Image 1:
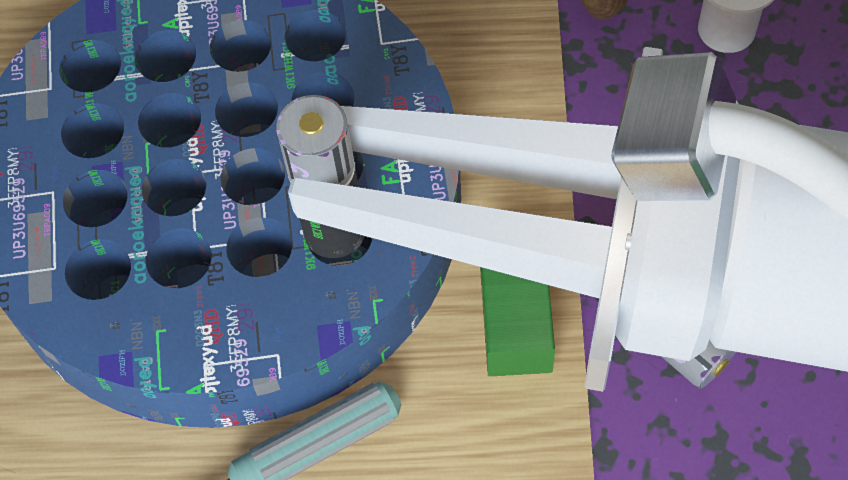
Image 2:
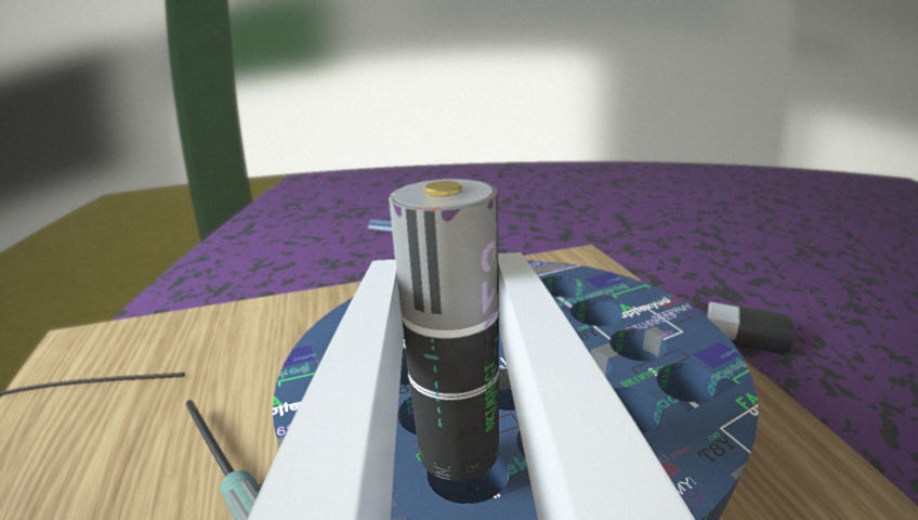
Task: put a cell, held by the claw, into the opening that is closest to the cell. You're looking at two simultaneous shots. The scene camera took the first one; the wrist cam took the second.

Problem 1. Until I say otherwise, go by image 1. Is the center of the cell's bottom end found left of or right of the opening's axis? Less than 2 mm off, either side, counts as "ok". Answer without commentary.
ok
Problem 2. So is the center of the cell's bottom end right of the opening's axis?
no
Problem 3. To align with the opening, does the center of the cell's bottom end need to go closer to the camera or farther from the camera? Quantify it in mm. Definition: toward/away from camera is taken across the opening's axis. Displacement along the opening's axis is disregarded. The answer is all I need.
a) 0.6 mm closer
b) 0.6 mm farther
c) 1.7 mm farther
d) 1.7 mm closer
c
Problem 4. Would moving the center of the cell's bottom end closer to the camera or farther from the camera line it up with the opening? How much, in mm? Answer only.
1.7 mm farther
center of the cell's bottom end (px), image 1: [334, 230]
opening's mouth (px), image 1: [339, 235]
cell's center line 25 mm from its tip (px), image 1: [327, 195]
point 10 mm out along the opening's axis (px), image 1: [336, 222]
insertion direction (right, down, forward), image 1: [0.04, 0.44, 0.90]
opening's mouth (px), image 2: [468, 471]
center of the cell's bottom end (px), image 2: [459, 451]
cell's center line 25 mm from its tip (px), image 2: [454, 379]
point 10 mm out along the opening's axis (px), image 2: [466, 447]
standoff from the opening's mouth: 8.0 mm
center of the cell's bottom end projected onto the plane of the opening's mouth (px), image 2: [460, 471]
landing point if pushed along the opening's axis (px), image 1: [336, 241]
